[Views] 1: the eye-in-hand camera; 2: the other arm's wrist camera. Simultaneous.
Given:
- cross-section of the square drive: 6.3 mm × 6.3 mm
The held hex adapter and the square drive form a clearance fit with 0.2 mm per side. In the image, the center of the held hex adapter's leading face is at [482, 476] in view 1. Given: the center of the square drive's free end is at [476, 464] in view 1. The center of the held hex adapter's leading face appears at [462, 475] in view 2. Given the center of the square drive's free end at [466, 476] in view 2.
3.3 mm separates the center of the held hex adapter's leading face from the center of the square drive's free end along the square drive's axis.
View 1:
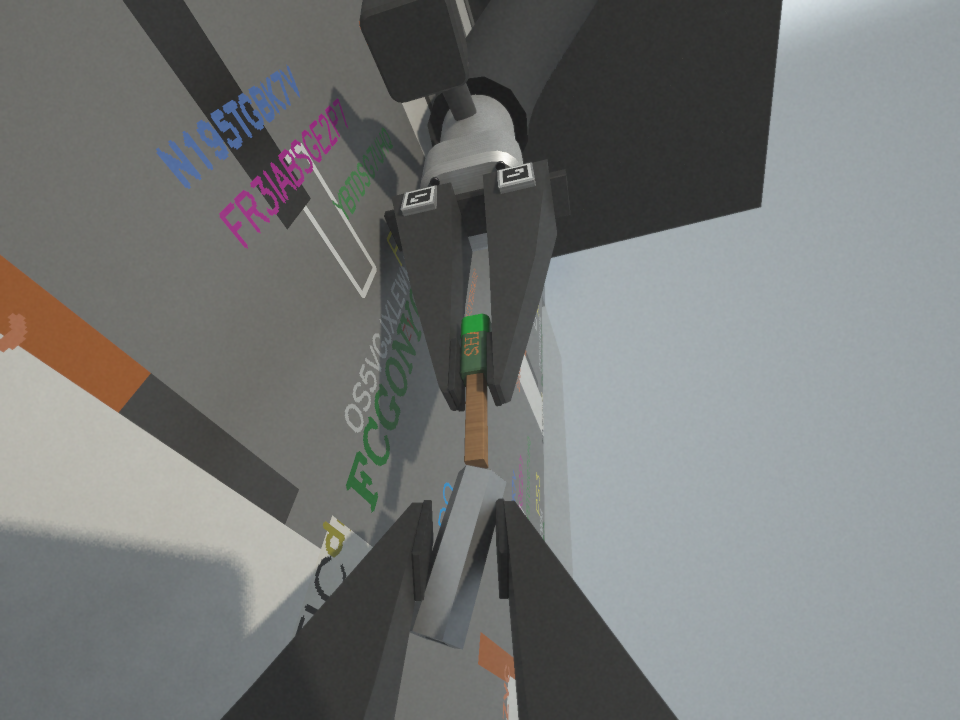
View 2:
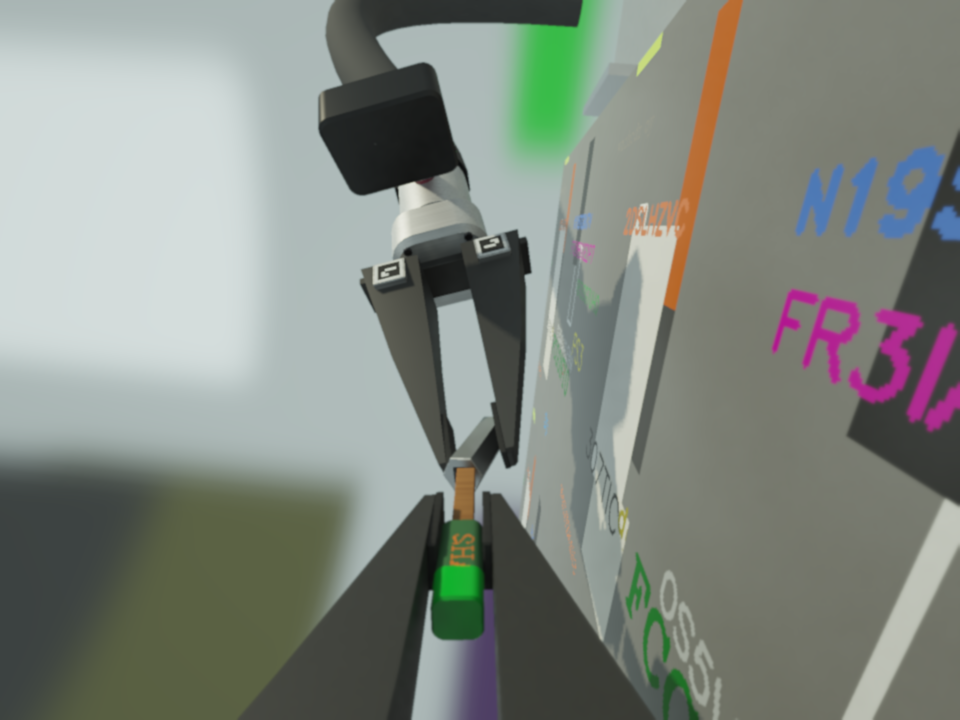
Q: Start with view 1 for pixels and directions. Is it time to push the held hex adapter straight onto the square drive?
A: No. Tilt the held hex adapter's rear end 16° to the right and 5° nearer to the camera, pivoting on its leading end. Turn it 6° anticlockwise, as seen from its rear end. Shift the held hex adapter 1.9 mm to the left and 1.2 mm nearer to the camera. Then push it straight on.
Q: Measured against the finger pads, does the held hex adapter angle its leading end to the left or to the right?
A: Right
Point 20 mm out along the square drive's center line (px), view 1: [475, 529]
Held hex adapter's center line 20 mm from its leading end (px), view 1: [462, 541]
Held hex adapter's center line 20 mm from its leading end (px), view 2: [478, 452]
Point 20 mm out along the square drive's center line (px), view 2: [467, 451]
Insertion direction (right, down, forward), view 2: [0.01, 0.24, -0.97]
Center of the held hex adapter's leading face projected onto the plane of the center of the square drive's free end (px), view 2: [462, 480]
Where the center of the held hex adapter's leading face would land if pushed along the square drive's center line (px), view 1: [482, 466]
